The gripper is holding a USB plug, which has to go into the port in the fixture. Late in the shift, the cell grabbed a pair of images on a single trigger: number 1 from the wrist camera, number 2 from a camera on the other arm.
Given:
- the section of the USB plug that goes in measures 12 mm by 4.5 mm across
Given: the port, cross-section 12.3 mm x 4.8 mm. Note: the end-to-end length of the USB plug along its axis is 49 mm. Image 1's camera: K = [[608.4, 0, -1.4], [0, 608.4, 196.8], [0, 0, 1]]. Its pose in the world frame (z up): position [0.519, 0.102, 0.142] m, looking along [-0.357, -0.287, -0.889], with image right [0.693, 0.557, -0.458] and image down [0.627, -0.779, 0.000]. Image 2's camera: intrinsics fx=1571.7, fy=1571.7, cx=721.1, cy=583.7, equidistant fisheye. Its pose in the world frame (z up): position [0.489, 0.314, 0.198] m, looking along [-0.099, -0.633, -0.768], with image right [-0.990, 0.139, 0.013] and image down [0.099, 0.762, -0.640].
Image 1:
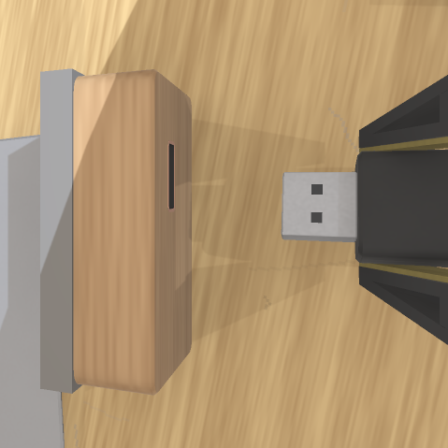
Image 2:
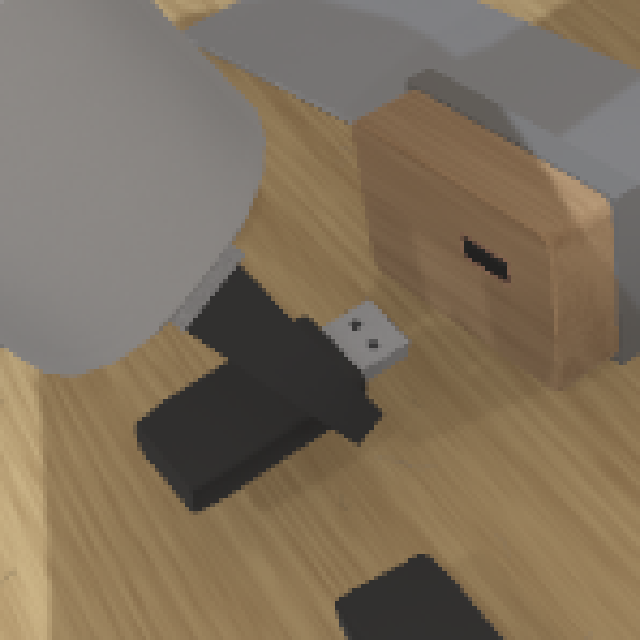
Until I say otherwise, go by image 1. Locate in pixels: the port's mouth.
(171, 176)

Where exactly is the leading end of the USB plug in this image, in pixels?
(282, 206)

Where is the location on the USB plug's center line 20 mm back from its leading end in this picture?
(410, 208)

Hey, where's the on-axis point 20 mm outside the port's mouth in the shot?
(287, 174)

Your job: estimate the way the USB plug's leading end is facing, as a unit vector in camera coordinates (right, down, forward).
[-0.89, -0.01, 0.46]

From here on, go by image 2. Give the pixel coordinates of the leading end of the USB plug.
(389, 326)

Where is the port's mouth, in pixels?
(485, 259)

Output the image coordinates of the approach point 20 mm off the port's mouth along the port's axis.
(398, 312)

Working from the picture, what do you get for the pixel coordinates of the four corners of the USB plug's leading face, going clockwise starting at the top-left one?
(369, 298), (410, 340), (409, 355), (368, 313)

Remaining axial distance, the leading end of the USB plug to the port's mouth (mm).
18.9 mm

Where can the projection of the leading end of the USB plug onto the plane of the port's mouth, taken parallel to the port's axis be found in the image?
(469, 277)

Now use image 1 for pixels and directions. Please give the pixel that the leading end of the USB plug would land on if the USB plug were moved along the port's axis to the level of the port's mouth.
(178, 205)

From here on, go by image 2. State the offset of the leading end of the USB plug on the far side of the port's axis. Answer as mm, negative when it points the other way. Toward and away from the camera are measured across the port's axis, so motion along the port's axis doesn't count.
9.0

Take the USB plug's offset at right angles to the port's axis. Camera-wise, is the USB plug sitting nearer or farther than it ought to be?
farther

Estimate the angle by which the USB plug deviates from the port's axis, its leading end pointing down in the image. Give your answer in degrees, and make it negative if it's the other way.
0.5

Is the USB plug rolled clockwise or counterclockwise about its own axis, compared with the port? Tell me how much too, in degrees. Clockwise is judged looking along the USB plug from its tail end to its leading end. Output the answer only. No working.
clockwise, 15.9°

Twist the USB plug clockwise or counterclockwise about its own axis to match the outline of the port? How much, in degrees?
counterclockwise, 15.9°

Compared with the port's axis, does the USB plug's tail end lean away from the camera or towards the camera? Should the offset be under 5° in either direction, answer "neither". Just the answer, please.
neither

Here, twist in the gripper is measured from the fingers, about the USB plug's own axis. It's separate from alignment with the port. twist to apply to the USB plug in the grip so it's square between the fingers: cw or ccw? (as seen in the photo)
ccw

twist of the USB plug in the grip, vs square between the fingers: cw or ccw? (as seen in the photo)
cw
